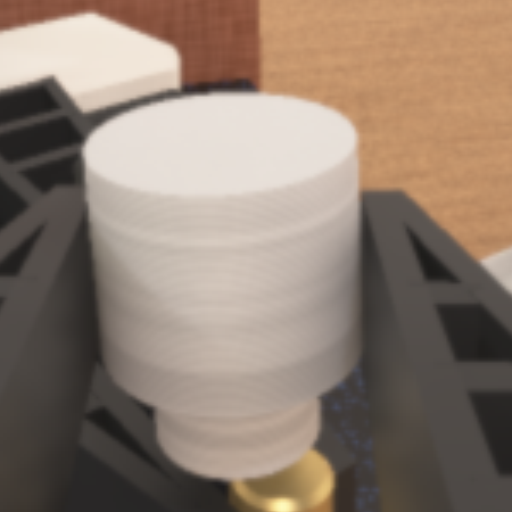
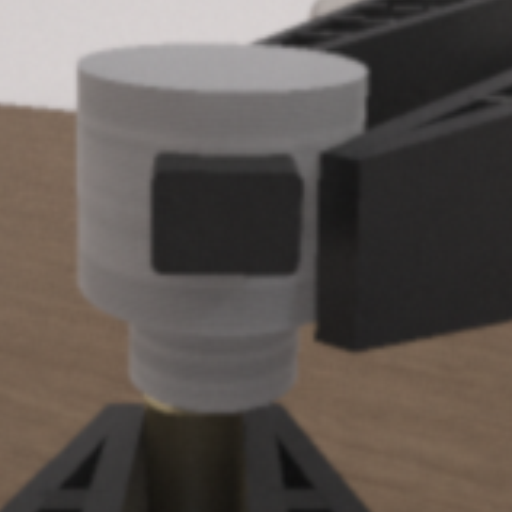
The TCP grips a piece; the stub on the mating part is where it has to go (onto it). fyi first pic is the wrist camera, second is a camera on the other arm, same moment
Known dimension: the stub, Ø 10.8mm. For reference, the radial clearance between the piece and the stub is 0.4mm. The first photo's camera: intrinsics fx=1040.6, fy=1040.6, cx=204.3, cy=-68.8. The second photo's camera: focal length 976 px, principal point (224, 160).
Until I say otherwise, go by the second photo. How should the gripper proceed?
Tilt the piece's rear end 3 deg farther from the camera, pivoting on its leading end. Shift the piece 2.1 mm left and 4.6 mm farther from the camera. Then guide it straight on.
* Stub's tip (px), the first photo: (281, 468)
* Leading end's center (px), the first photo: (238, 425)
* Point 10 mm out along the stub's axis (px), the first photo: (282, 383)
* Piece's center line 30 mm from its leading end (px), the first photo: (220, 159)
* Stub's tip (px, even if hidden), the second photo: (193, 385)
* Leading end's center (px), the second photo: (213, 372)
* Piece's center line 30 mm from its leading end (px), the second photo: (221, 86)
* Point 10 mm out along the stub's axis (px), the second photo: (193, 298)
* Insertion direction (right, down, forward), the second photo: [0.00, 0.98, 0.21]
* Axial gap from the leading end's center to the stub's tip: 3.6 mm
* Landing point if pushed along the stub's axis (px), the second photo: (213, 404)
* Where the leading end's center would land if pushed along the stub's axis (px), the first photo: (238, 455)
